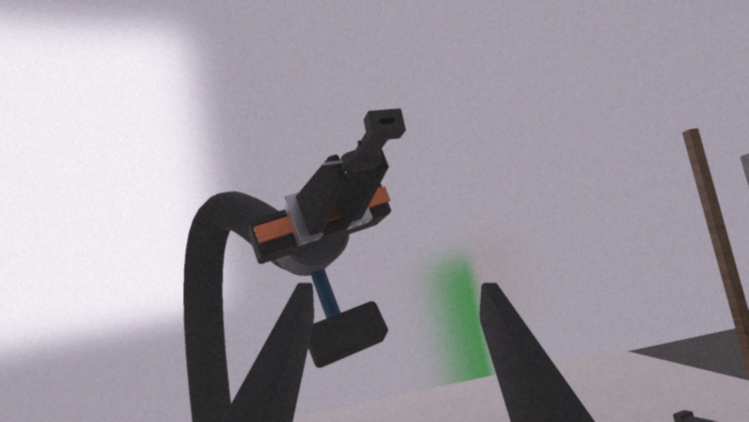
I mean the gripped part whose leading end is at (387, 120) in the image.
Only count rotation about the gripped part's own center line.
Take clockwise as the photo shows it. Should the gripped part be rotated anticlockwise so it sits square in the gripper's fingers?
yes
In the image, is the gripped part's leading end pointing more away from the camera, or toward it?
toward
